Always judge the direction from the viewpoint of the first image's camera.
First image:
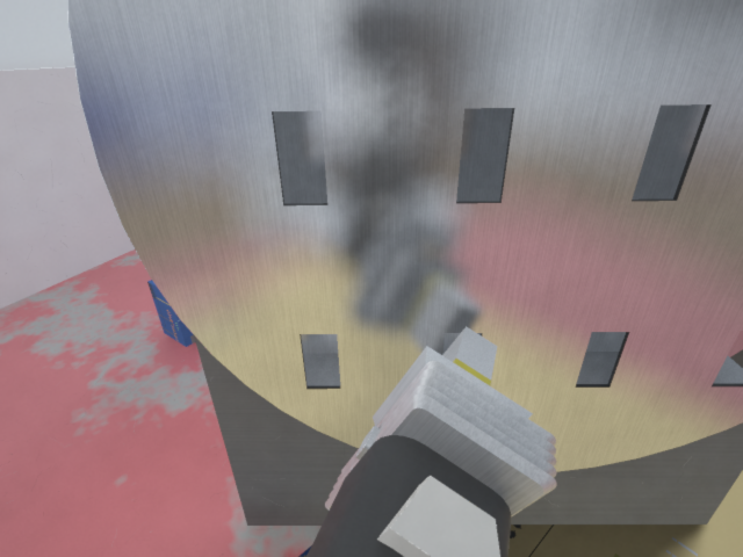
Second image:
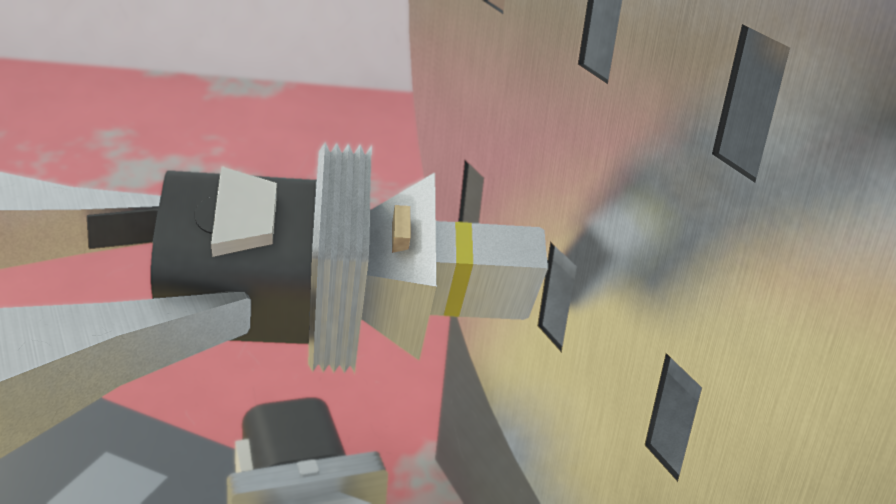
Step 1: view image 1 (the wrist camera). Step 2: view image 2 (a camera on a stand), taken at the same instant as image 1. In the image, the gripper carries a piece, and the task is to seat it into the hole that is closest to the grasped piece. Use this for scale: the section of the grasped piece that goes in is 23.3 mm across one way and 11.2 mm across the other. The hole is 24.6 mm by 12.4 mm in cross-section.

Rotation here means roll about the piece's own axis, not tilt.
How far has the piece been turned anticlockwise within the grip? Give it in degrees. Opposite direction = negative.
-27
